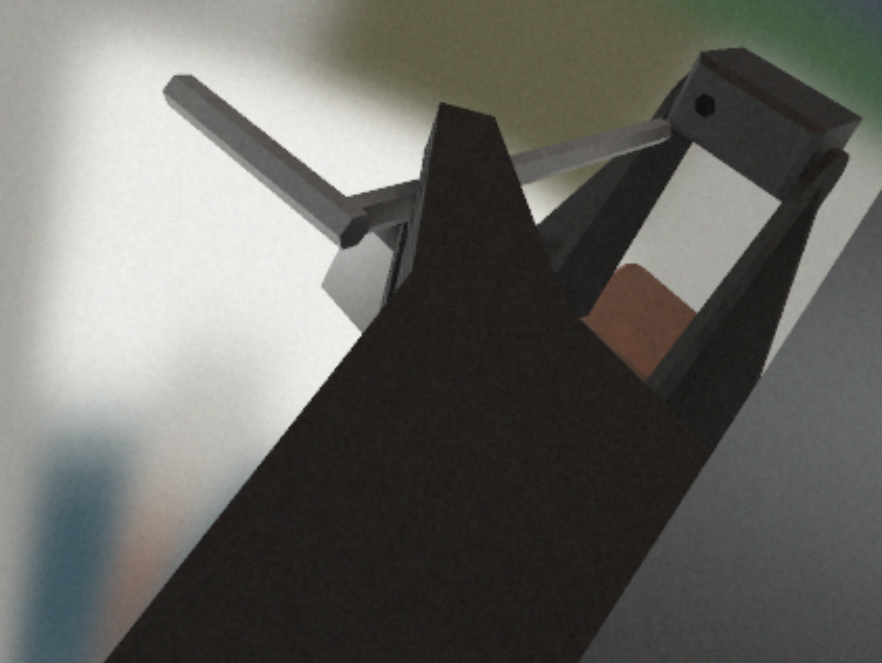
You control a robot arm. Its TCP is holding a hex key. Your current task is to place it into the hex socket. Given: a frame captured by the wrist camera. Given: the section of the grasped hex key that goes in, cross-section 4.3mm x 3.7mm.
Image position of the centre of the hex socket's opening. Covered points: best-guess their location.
(705, 105)

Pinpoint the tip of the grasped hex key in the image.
(661, 129)

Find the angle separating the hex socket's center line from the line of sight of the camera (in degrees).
27 degrees

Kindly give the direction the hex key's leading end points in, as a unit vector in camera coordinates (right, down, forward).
[0.56, -0.16, 0.81]

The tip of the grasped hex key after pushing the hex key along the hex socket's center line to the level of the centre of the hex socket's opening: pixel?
(717, 116)

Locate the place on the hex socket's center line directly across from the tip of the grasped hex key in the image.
(648, 117)

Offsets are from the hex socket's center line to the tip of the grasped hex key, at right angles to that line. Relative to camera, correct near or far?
Far

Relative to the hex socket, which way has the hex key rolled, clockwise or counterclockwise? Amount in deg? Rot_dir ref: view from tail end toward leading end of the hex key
Counterclockwise, 2 degrees

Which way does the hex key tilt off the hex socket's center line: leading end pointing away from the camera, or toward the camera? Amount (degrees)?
Away, 6 degrees
